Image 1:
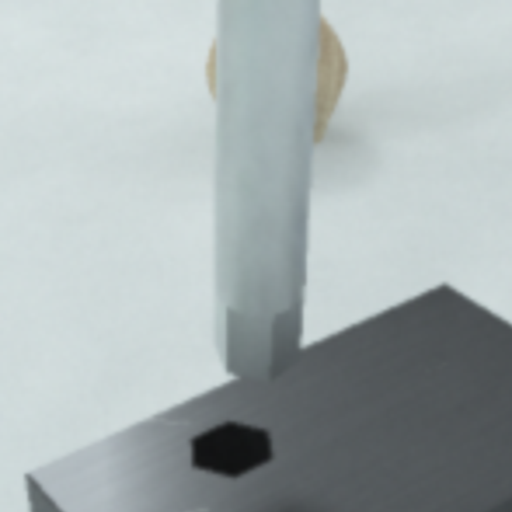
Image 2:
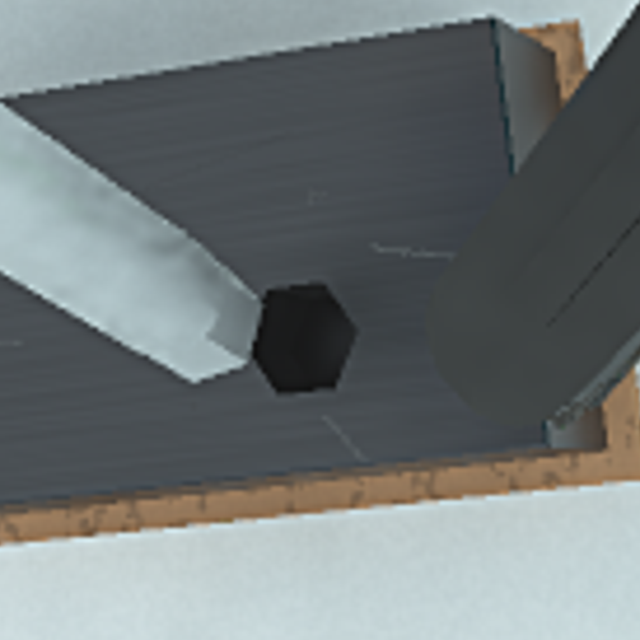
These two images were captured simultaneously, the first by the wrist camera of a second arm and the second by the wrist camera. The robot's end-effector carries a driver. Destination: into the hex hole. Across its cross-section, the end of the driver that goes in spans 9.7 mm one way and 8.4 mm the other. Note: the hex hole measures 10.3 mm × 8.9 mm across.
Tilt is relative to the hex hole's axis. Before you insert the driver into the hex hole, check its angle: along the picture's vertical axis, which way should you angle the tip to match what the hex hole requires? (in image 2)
Up

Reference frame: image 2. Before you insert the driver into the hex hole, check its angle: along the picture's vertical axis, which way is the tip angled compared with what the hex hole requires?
Down

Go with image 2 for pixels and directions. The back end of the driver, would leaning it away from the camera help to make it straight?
No

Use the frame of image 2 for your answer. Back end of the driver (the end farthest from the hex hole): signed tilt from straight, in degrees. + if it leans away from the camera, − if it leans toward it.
2°

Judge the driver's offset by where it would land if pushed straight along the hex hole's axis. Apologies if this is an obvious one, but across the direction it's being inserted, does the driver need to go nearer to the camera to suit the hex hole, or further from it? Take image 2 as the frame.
nearer

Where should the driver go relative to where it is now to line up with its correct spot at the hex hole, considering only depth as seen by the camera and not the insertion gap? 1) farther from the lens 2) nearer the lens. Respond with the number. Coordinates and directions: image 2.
2

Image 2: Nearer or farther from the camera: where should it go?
nearer

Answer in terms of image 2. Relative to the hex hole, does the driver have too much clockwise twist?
No.

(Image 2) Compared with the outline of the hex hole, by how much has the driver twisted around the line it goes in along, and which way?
Anticlockwise, 12°.
